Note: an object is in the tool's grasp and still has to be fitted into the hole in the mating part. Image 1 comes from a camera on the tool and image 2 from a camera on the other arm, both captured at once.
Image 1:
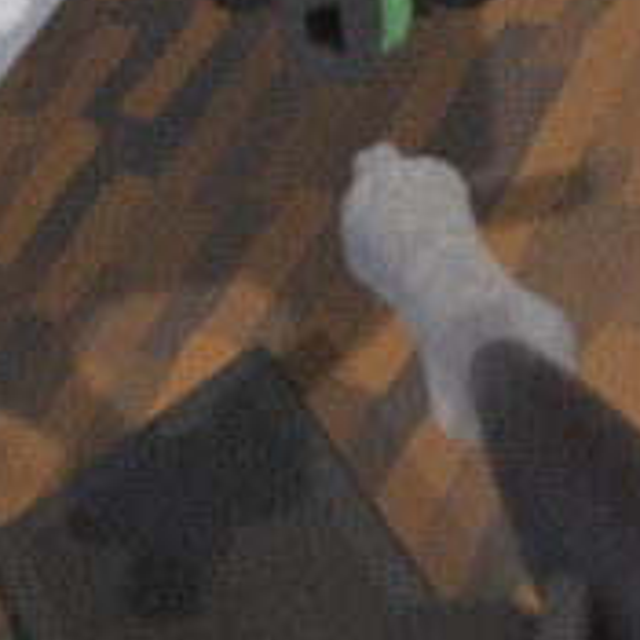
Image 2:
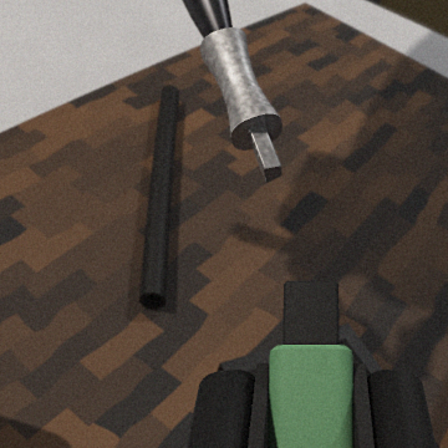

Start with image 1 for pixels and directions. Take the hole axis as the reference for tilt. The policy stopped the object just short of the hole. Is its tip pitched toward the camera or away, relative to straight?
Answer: Its tip is pitched away from the camera.

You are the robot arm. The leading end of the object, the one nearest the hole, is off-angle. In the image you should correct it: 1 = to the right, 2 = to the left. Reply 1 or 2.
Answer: 1

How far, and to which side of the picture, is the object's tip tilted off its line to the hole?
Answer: 19.6° to the left

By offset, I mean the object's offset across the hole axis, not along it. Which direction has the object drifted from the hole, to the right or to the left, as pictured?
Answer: It has drifted to the right.

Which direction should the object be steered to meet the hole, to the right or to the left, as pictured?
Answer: It should be steered to the left.

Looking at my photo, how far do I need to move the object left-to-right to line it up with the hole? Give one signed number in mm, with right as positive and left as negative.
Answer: -6 mm
